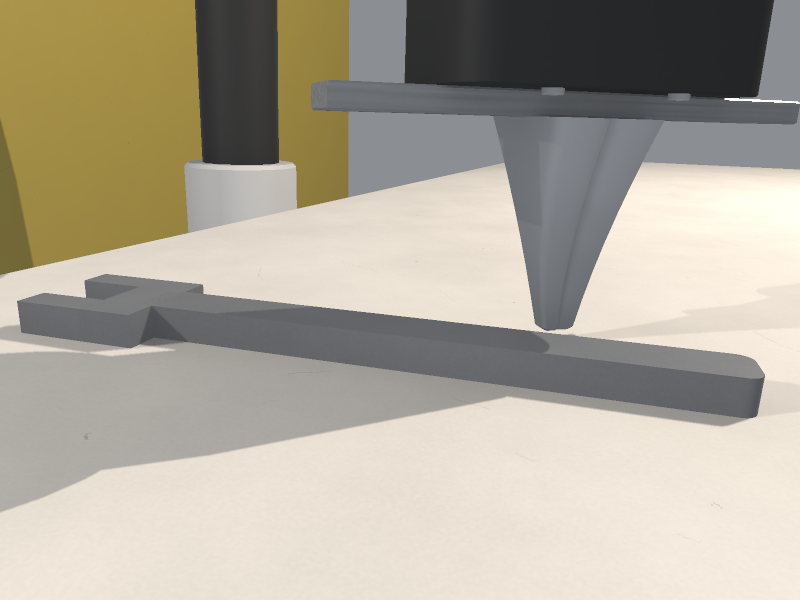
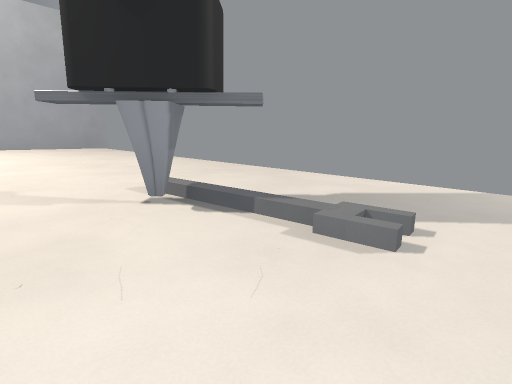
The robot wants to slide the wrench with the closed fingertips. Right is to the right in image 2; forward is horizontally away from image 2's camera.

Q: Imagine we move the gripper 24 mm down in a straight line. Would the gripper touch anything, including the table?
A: Yes
